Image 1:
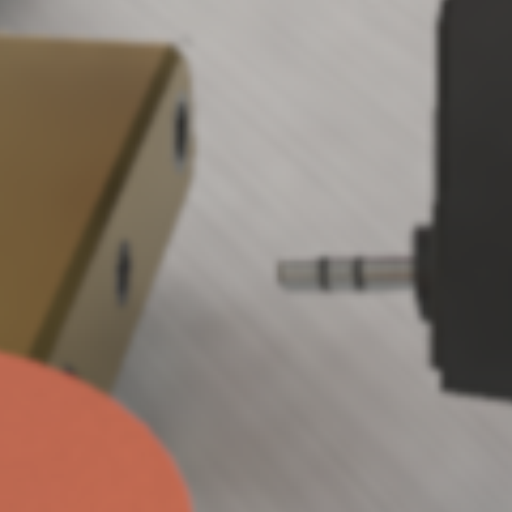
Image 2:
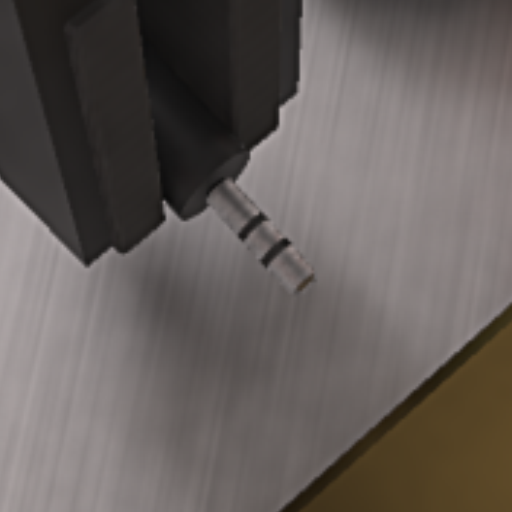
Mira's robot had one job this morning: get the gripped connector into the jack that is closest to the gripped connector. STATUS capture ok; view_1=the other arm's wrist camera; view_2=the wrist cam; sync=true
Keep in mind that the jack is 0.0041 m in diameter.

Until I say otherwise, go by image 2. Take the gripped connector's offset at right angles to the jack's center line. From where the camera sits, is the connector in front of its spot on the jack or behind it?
in front
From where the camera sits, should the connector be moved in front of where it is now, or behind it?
behind
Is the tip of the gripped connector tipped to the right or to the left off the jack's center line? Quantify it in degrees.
left, 2°
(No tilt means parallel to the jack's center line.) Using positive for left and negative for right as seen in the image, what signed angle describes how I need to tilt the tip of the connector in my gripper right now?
-2°
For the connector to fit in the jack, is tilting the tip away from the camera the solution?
No
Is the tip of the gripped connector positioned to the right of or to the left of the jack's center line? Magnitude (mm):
left, 1 mm
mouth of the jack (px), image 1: [123, 273]
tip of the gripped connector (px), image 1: [280, 273]
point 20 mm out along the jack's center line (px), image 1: [317, 290]
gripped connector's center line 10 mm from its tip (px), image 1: [379, 273]
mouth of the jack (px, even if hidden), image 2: [423, 397]
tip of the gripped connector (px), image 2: [307, 287]
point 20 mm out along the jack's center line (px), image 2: [287, 259]
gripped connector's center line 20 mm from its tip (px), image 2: [176, 144]
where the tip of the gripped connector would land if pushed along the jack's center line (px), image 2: [418, 399]
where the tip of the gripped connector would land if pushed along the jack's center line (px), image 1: [124, 260]
